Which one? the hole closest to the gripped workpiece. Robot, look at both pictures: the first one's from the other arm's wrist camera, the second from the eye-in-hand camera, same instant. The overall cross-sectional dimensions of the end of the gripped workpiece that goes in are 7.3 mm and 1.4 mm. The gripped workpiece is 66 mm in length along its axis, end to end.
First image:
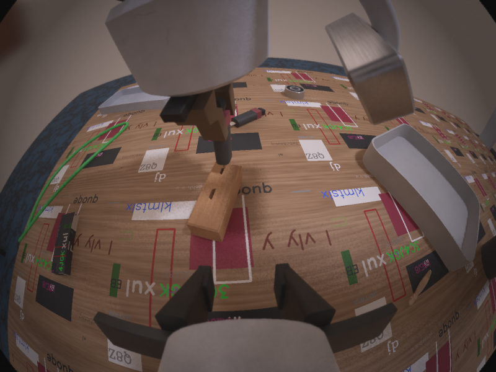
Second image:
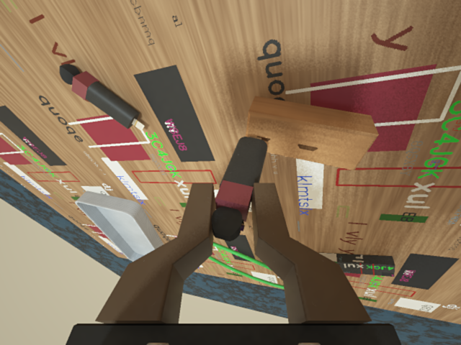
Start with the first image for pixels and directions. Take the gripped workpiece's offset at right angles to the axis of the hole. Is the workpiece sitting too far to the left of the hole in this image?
No
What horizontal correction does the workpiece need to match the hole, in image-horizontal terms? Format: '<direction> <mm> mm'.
left 3.4 mm
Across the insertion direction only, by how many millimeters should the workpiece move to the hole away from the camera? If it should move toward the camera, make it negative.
-3.6 mm
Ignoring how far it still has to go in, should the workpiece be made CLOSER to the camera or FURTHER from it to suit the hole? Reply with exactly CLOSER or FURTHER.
CLOSER
